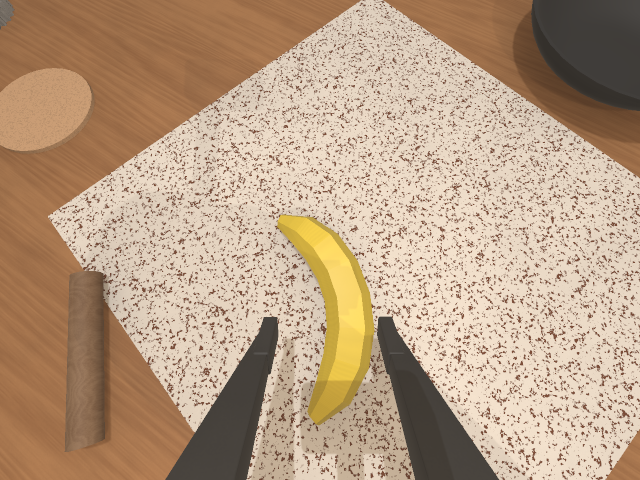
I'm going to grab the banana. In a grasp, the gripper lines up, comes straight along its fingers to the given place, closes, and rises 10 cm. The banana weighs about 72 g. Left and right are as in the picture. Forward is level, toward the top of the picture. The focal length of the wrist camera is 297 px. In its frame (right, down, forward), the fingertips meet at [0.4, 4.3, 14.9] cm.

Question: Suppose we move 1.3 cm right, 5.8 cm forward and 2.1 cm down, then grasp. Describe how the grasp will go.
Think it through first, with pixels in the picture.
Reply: Open fingertips: [307, 231] and [387, 230]
Their height above the table: 4.2 cm
Way in: clear.
Between the pads: nothing. They close 1.8 cm to the side of it.
Answer: The fingers miss it, and close on air.

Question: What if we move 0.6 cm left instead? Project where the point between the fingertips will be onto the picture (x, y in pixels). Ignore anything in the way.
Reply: [316, 326]

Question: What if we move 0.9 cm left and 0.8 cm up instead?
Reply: [308, 325]
